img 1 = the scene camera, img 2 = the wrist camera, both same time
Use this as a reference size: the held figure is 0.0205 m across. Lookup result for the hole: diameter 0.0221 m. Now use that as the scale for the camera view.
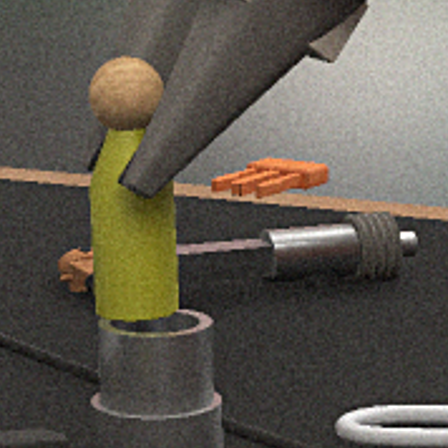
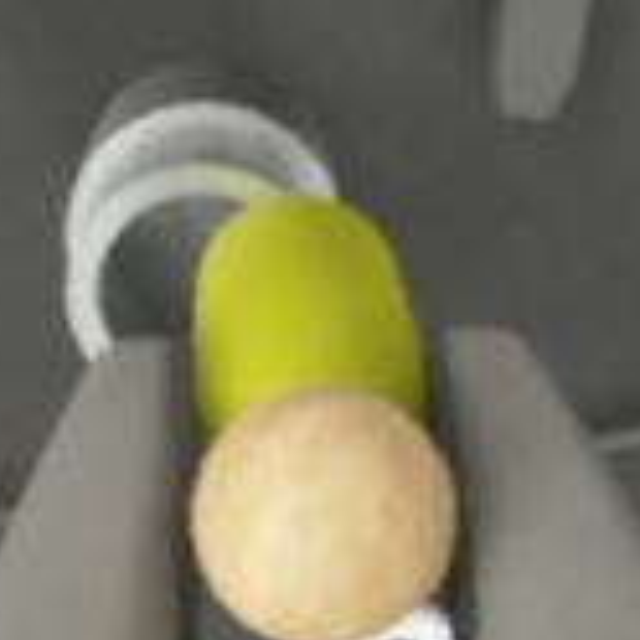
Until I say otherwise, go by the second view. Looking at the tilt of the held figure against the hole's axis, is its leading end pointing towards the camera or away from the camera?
Away

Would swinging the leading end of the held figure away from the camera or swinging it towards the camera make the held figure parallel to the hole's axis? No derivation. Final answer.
Towards

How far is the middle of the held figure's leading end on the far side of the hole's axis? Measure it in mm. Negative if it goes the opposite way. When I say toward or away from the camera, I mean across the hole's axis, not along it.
-0.5

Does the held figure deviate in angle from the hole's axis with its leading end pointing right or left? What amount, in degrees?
0°
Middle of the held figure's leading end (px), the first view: (137, 311)
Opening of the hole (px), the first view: (155, 322)
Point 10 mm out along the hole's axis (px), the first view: (154, 281)
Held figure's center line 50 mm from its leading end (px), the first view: (127, 111)
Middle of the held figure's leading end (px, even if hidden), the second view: (297, 288)
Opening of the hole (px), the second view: (201, 294)
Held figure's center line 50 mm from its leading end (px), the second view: (320, 491)
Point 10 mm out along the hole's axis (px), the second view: (199, 327)
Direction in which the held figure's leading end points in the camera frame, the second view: [0.00, -0.27, 0.96]
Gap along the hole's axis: 0.5 mm
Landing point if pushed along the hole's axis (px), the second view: (297, 286)
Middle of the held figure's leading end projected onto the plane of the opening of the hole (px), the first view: (137, 313)
